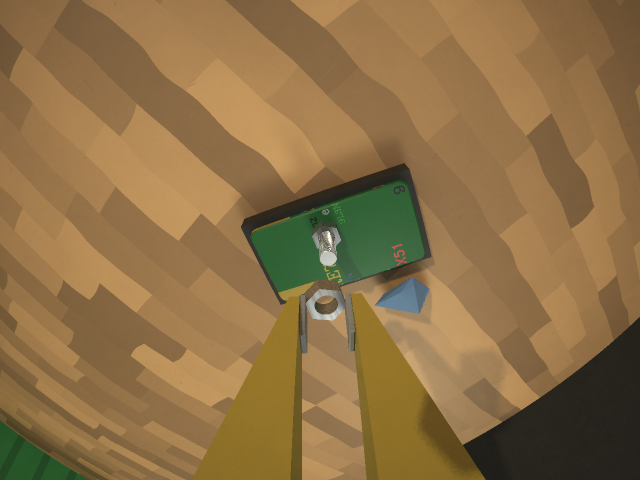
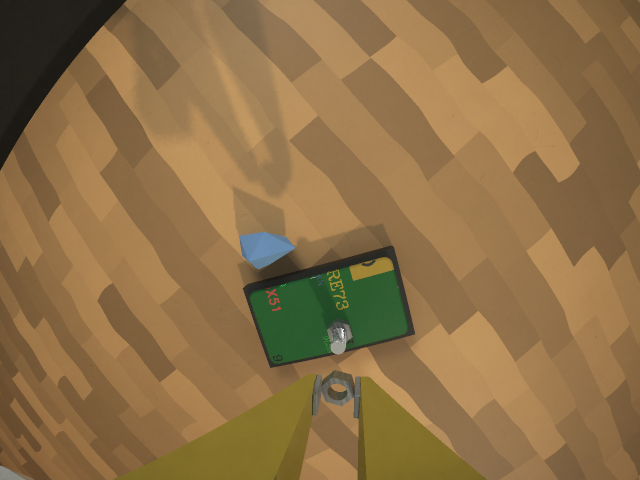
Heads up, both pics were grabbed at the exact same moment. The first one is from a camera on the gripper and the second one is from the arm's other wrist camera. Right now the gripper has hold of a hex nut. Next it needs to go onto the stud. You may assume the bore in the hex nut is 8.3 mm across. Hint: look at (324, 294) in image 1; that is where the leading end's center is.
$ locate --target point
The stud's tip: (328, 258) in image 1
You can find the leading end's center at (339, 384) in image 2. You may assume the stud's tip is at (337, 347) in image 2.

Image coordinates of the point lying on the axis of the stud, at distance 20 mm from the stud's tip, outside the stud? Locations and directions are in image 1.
(330, 283)
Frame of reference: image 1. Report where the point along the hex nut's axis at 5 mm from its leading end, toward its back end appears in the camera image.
(325, 302)
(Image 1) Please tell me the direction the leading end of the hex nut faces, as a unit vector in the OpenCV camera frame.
[-0.10, -0.42, 0.90]
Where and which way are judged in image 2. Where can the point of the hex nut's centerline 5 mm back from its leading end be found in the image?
(337, 389)
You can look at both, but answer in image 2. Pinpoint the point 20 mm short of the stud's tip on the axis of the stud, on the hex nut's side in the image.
(335, 365)
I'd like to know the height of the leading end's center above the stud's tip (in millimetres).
31.9 mm
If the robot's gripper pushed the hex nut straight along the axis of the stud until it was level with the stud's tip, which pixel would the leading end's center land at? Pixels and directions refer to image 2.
(342, 353)
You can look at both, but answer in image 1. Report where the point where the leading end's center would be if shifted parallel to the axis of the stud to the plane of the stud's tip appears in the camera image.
(322, 252)
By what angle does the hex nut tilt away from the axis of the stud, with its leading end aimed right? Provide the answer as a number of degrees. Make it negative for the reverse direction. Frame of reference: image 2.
5
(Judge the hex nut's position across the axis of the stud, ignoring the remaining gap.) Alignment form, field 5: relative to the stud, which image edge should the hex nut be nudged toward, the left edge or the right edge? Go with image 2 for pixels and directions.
Left edge
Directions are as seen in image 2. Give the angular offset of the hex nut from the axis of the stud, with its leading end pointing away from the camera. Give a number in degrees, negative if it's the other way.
-2
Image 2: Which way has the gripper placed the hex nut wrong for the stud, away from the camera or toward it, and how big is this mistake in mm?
Away from the camera, 3.1 mm.
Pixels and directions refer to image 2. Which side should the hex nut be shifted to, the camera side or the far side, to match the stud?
The camera side, 3.1 mm.
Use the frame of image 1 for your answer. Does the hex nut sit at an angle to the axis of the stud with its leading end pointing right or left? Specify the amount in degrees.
Left, 5°
